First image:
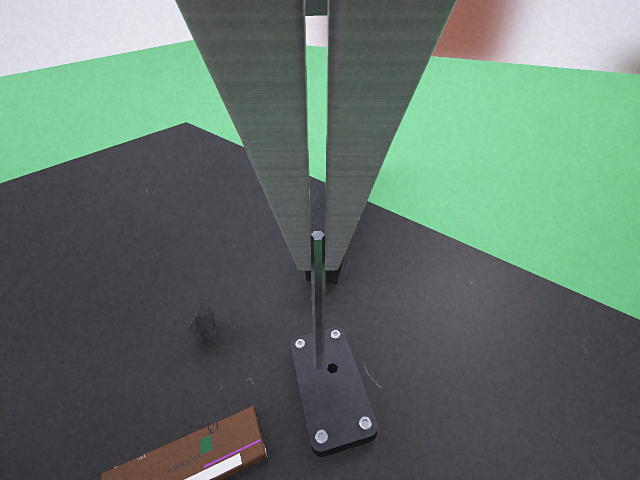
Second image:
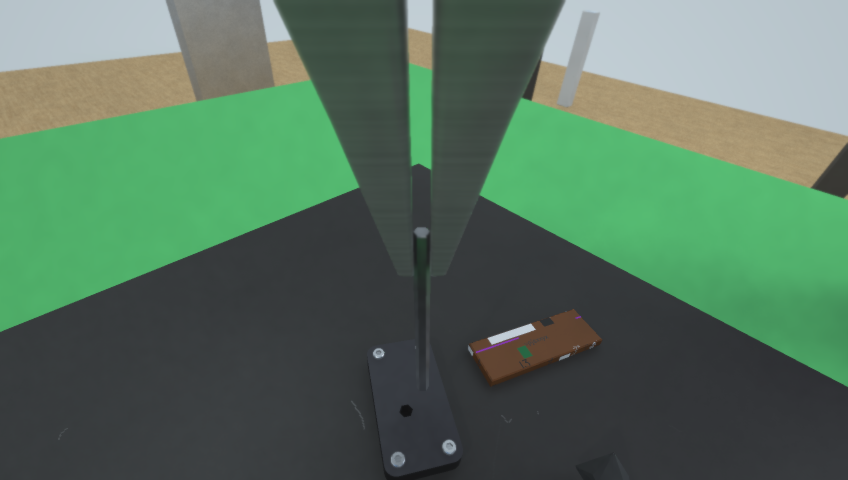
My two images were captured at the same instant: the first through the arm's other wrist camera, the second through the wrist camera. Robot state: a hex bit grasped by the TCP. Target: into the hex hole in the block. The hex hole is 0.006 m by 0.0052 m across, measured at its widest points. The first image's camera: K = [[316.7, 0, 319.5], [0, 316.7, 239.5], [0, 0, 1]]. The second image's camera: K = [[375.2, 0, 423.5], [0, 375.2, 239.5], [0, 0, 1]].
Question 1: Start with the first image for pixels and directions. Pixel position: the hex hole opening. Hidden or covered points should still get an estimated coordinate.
(332, 368)

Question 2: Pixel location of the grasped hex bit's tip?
(318, 365)

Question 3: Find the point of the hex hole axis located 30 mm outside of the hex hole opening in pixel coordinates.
(329, 336)

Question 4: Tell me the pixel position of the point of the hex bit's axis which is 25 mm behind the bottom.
(318, 335)

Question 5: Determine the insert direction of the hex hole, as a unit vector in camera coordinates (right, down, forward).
[0.07, 0.76, 0.64]

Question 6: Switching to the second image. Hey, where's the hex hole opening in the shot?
(406, 410)

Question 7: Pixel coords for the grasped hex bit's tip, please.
(422, 386)

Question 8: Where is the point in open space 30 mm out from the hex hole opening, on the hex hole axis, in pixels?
(408, 371)

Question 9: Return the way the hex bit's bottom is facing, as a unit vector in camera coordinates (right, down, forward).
[0.00, 0.77, 0.63]

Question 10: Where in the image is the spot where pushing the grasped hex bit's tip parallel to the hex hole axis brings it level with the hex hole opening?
(420, 401)

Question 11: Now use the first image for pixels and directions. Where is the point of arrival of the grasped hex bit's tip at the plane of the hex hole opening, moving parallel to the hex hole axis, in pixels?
(320, 377)

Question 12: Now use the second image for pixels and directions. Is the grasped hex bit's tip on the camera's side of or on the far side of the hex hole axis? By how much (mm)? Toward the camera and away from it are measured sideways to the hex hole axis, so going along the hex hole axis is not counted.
Far side, 5.0 mm

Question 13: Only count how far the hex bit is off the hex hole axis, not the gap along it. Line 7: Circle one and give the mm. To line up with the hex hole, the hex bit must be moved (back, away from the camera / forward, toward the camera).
Forward, toward the camera, 5.0 mm

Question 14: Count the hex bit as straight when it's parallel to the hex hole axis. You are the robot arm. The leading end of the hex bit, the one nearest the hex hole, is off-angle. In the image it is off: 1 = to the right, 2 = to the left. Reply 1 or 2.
1

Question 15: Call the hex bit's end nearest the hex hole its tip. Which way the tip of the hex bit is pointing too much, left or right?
It points too much to the right.

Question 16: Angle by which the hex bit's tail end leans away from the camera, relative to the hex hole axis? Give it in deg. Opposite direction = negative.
-1.1

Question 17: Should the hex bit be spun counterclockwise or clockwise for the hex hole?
Counterclockwise

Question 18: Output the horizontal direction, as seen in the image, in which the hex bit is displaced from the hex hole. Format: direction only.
right
